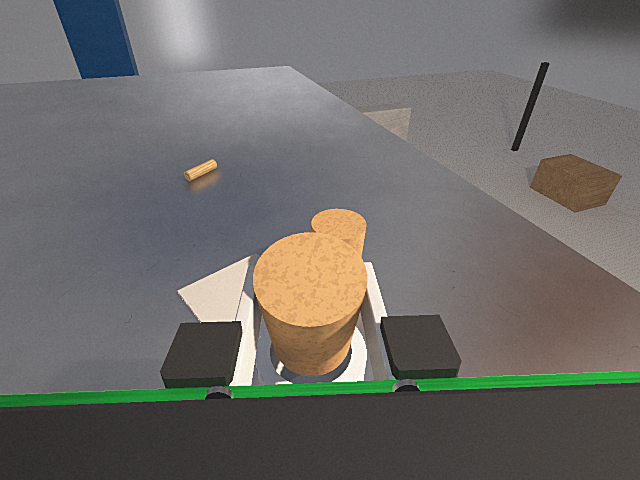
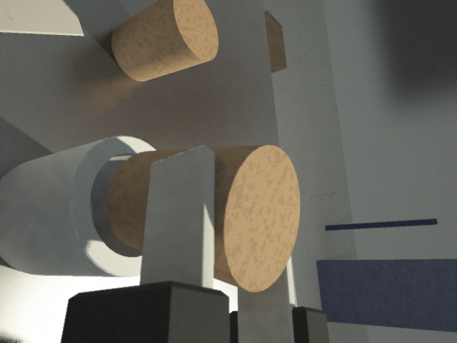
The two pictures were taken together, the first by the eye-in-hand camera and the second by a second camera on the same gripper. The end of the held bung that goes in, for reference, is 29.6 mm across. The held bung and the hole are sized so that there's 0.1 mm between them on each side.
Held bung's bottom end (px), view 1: [311, 337]
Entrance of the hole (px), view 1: [310, 348]
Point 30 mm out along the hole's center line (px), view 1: [310, 289]
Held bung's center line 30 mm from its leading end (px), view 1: [310, 292]
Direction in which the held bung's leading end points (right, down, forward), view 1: [-0.01, 0.66, 0.75]
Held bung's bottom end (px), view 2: [149, 199]
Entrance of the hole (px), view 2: [135, 204]
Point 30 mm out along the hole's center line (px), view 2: [221, 192]
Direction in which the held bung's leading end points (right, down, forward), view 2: [-0.80, -0.05, 0.60]
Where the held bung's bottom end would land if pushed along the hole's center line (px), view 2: [136, 201]
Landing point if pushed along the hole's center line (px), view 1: [311, 346]
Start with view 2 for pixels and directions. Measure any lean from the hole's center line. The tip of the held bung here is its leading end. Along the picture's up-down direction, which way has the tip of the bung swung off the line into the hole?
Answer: Upward
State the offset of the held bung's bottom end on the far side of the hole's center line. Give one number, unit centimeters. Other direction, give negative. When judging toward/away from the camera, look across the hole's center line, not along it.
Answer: 0.07
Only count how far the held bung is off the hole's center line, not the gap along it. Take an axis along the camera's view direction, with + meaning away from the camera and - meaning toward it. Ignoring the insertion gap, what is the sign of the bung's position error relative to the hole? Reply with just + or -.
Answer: +
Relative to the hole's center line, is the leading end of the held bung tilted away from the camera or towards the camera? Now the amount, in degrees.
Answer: Away, 6°
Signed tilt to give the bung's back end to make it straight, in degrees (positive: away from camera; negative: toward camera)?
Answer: +6°
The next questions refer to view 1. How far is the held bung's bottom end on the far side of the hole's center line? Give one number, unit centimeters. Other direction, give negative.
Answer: 0.10
